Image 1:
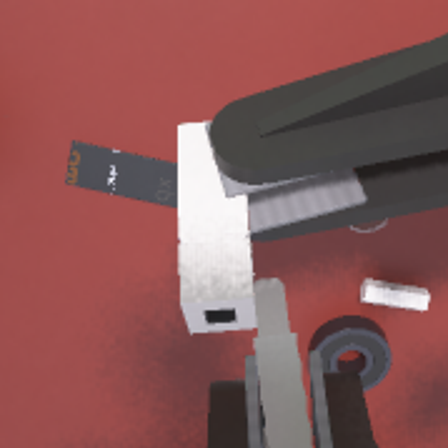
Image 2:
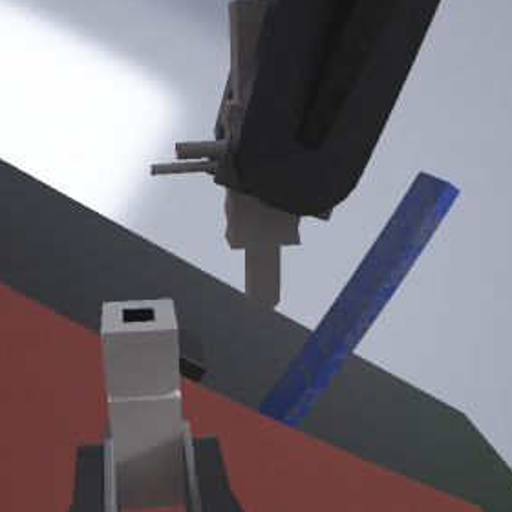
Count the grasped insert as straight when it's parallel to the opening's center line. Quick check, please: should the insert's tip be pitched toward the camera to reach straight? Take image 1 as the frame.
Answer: No
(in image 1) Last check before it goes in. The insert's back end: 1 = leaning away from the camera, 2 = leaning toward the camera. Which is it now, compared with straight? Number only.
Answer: 1
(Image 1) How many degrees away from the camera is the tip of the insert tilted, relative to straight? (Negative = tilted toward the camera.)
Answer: -1.7°
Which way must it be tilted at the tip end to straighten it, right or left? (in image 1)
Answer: right
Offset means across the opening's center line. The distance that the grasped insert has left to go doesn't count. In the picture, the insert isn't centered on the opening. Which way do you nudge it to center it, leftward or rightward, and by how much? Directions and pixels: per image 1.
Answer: Leftward, 7 mm
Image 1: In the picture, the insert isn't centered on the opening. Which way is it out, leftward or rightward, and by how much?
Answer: Rightward, 7 mm
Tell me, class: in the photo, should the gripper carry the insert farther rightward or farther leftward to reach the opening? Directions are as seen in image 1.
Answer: It should carry it farther leftward.
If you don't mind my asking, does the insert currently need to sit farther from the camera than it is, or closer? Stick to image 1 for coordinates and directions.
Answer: farther
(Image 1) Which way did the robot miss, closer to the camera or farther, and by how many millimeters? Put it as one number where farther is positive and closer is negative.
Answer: -18 mm
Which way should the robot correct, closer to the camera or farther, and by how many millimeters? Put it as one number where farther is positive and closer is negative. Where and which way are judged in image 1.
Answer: +18 mm
